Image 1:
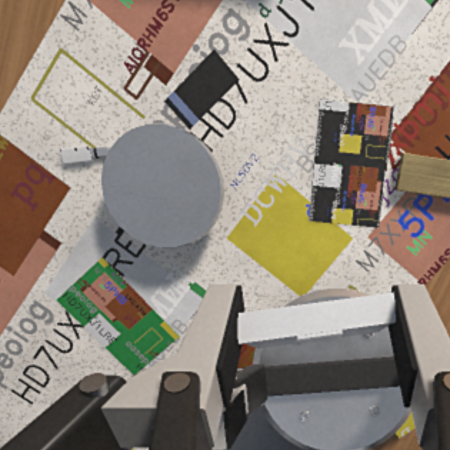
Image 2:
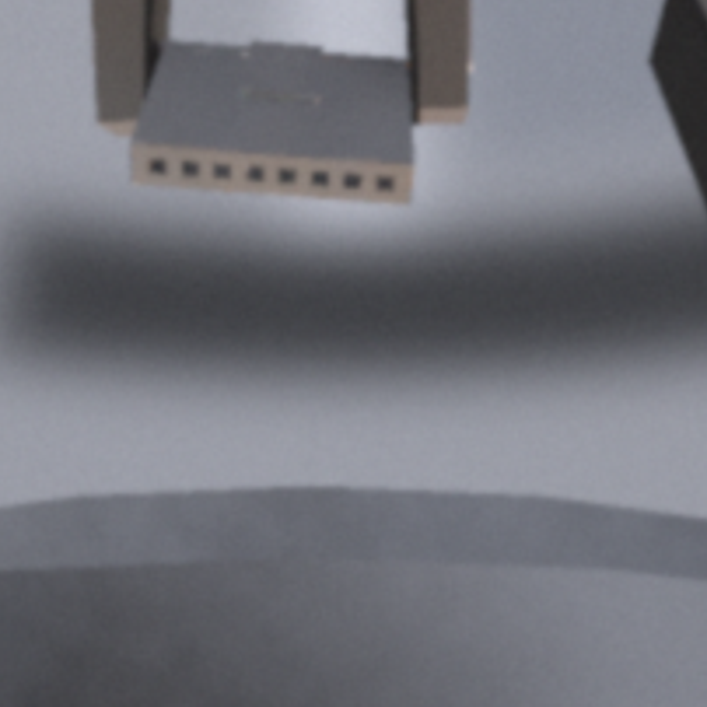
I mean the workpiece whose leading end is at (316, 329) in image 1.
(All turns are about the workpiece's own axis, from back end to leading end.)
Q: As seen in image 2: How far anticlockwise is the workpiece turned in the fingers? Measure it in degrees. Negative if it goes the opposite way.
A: -8
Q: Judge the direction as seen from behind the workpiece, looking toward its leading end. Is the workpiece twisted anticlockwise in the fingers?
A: Yes
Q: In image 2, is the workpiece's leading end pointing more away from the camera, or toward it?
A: Toward
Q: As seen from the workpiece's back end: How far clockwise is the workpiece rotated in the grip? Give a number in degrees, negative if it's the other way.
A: -8
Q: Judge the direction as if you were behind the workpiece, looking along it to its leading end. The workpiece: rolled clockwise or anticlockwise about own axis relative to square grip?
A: Anticlockwise
